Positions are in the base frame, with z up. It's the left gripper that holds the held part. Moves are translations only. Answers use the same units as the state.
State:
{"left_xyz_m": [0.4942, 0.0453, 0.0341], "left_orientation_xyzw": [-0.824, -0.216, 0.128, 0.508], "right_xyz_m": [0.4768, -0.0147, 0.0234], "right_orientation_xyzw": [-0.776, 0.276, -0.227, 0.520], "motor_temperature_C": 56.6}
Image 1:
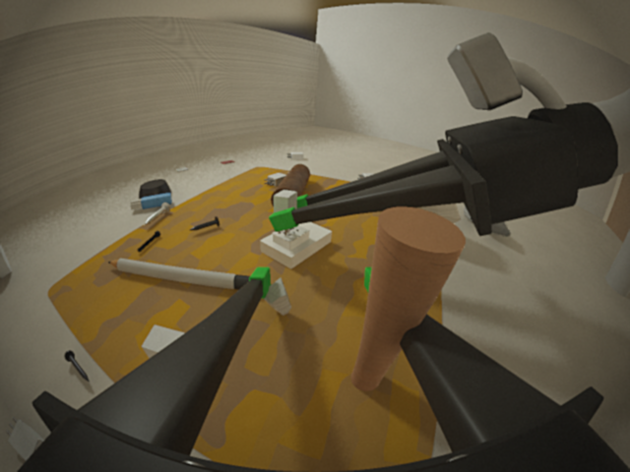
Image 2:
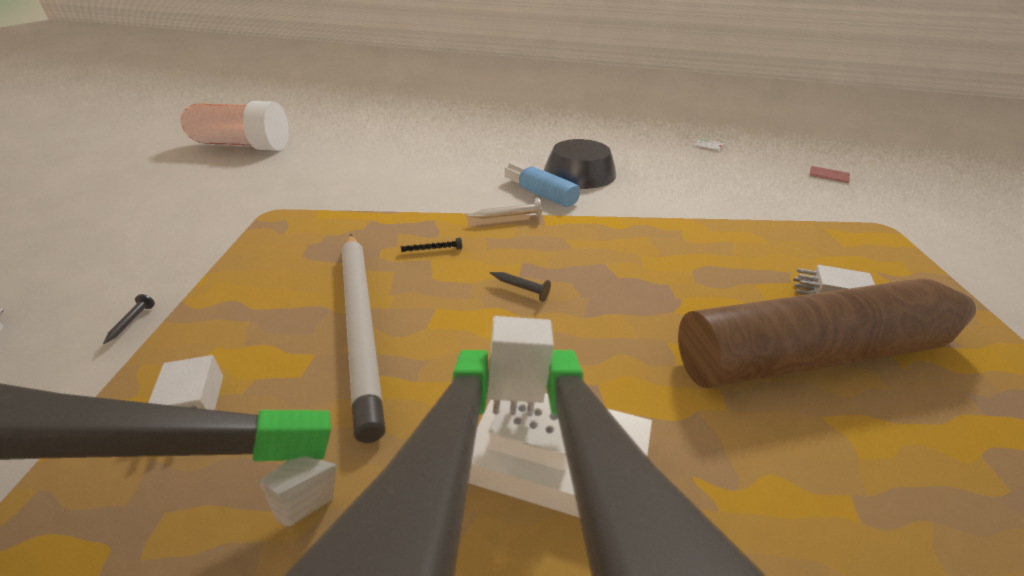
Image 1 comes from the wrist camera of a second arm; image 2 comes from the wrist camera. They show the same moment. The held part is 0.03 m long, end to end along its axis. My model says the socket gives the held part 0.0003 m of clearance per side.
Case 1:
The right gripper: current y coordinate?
-0.0147 m
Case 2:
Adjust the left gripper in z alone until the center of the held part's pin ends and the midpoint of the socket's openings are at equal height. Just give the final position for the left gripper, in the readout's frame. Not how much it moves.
[0.4942, 0.0453, 0.0309]
